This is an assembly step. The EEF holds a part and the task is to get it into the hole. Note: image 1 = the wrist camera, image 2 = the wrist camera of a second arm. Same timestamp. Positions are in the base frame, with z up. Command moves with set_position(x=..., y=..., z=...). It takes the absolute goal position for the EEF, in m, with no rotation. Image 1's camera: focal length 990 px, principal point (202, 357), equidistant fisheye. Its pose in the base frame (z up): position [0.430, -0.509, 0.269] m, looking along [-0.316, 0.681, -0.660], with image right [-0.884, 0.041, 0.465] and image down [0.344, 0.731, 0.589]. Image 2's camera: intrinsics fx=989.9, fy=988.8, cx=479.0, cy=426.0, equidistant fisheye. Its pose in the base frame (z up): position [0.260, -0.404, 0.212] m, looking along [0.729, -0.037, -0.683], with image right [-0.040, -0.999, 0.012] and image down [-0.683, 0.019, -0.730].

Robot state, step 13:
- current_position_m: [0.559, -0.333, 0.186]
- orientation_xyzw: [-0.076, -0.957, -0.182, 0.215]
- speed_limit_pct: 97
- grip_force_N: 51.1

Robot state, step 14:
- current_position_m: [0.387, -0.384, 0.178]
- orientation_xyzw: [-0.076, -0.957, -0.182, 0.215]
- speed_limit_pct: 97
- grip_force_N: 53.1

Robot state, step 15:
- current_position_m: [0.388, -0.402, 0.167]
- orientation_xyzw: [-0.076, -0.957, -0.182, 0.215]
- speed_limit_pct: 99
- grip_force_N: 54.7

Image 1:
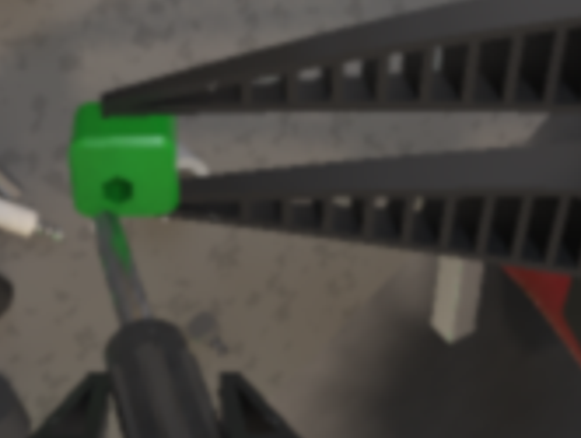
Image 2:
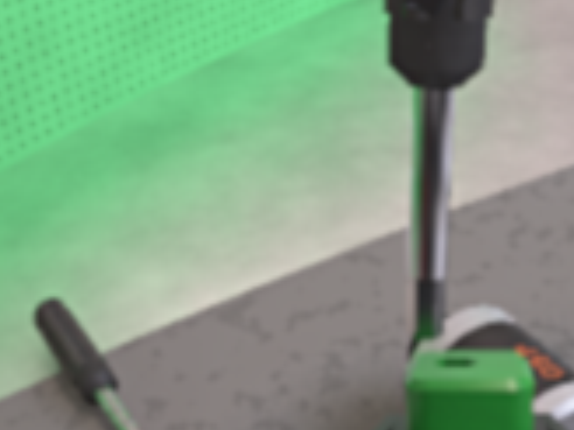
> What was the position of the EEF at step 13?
[0.559, -0.333, 0.186]
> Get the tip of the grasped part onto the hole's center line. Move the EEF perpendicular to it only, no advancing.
set_position(x=0.386, y=-0.407, z=0.168)
